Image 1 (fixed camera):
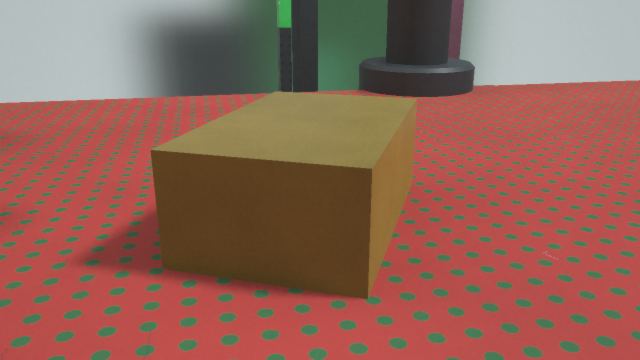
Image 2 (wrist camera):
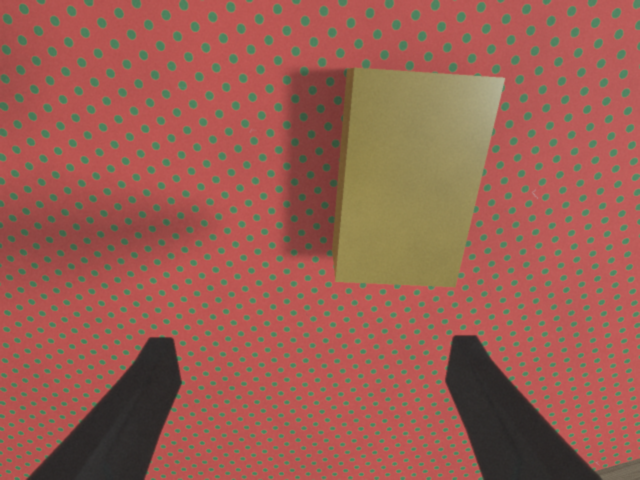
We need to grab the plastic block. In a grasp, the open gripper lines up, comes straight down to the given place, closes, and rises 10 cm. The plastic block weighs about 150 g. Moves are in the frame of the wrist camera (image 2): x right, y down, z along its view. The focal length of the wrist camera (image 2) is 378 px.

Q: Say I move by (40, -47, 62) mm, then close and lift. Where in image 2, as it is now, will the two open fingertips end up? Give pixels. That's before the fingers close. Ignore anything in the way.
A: (334, 197) and (494, 197)

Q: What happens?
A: The fingers miss it, and close on air.

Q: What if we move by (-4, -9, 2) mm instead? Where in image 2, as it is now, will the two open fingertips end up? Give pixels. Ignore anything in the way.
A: (163, 323) and (427, 322)

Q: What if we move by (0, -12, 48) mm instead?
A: (226, 287) and (404, 286)

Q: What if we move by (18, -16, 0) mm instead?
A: (254, 294) and (522, 293)

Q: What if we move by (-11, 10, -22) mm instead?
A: (74, 452) and (427, 448)
